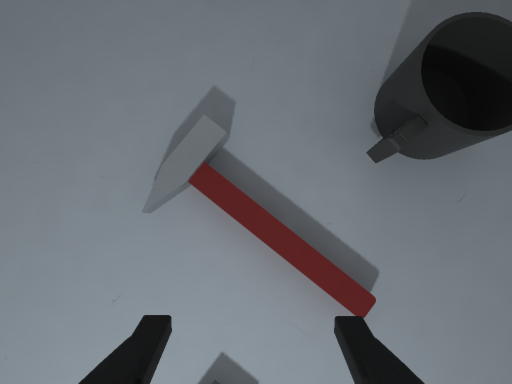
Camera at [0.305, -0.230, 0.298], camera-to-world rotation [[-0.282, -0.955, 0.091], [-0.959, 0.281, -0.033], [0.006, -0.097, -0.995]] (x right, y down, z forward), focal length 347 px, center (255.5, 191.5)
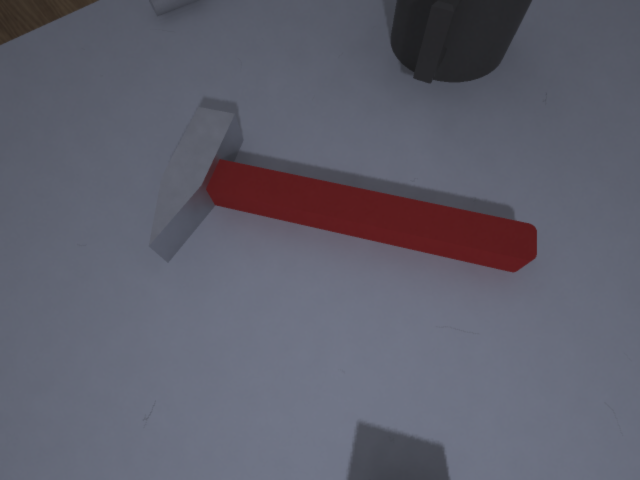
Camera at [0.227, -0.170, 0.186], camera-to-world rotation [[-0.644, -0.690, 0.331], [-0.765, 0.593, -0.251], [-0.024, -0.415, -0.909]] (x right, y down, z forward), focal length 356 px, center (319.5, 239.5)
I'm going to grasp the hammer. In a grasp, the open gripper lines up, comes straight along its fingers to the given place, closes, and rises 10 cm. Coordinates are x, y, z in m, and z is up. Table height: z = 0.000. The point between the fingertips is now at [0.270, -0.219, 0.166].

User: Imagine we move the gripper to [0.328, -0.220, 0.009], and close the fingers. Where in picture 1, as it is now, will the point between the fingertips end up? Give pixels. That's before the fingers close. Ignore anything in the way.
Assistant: [235, 202]

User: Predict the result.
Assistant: It swings in the fingers, since they grip too far from its center of mass.

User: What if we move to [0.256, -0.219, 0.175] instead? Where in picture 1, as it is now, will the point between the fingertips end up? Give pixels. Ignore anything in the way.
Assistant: [264, 371]

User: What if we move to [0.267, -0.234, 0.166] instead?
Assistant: [294, 320]

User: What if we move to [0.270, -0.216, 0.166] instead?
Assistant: [244, 326]
